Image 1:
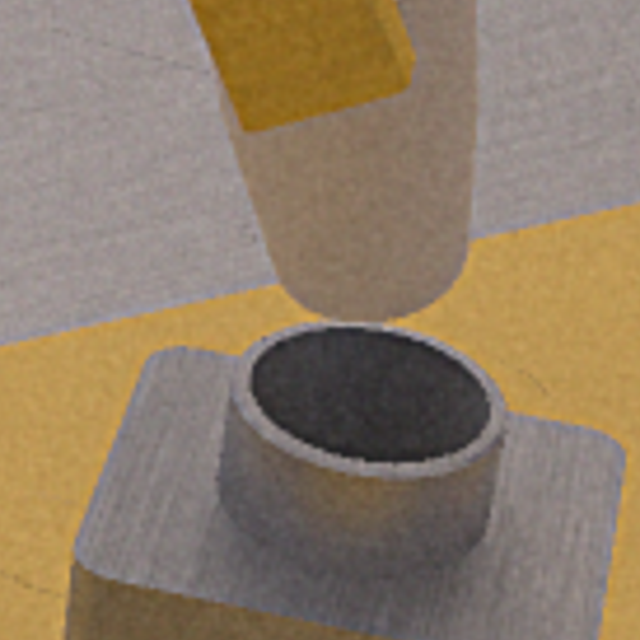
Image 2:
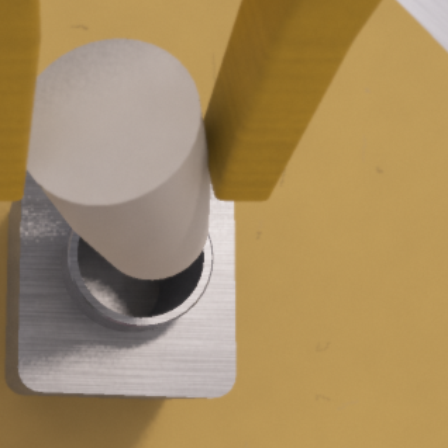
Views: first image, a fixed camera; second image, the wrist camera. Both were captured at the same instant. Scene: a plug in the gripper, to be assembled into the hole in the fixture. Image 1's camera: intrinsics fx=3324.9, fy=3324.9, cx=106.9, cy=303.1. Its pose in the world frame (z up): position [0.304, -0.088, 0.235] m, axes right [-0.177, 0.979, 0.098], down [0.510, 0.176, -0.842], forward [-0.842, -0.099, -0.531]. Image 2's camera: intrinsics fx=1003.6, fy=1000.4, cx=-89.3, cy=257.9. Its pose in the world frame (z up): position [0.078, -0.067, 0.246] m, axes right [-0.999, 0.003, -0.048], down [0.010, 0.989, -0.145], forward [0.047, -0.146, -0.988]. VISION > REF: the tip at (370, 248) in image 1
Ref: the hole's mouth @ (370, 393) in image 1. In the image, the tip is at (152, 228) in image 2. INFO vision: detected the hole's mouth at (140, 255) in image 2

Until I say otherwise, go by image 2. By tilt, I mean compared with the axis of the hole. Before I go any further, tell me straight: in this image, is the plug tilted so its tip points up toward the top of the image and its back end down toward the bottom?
No
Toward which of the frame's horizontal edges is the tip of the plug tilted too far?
Toward the bottom edge
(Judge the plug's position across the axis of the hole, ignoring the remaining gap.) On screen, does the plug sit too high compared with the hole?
Yes
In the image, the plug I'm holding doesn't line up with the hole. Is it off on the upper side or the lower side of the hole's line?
upper
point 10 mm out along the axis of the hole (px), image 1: (385, 302)
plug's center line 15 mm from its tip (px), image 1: (355, 133)
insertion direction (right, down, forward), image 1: [-0.10, 0.84, 0.53]
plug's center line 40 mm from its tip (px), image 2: (106, 121)
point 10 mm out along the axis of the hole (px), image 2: (151, 246)
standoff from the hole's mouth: 0.0156 m
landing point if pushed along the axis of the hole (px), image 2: (136, 243)
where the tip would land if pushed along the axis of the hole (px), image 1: (346, 393)
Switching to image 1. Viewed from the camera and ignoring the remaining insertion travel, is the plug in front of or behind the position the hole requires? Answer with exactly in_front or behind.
in_front
